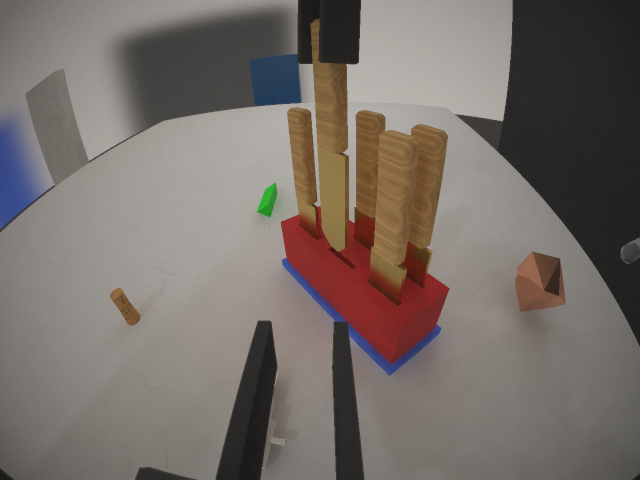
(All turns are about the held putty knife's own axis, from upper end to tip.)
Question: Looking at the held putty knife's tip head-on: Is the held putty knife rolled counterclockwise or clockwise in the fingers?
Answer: Clockwise
